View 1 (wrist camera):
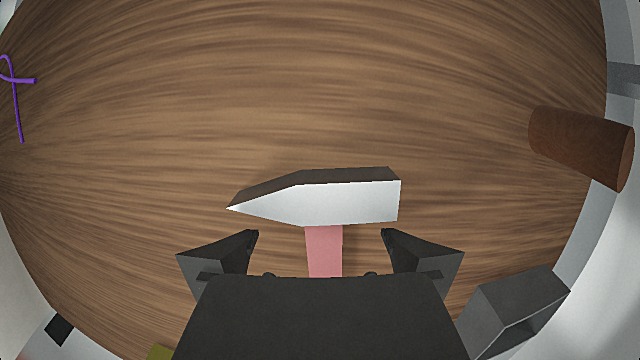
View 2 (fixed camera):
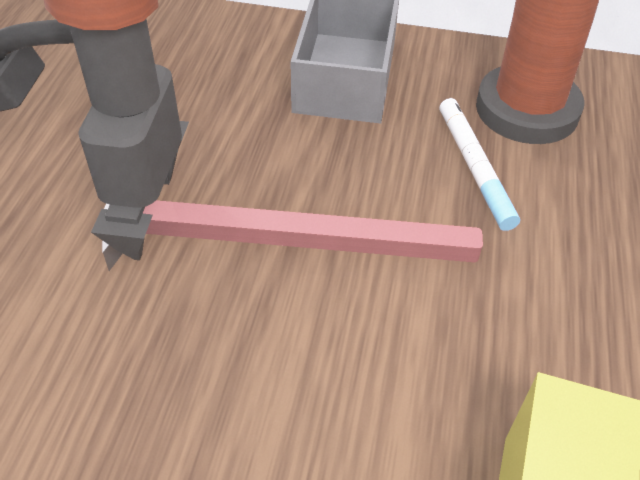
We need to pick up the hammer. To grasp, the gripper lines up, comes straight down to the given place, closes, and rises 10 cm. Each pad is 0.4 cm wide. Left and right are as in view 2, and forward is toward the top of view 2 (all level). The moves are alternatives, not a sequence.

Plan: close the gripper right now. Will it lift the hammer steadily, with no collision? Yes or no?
Yes

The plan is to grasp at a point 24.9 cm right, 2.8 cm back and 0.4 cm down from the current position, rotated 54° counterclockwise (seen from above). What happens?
A finger catches its edge, and pushes it aside.

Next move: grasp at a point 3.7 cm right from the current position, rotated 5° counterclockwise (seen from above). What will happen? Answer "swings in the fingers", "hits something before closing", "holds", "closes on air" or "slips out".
holds

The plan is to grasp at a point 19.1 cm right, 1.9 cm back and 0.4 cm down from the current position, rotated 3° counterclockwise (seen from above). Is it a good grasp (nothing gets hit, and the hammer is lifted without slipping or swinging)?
No.

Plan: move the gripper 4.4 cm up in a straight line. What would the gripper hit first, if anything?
Nothing

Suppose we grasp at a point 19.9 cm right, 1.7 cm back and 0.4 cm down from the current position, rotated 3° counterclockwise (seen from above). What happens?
It swings in the fingers, since they grip too far from its center of mass.
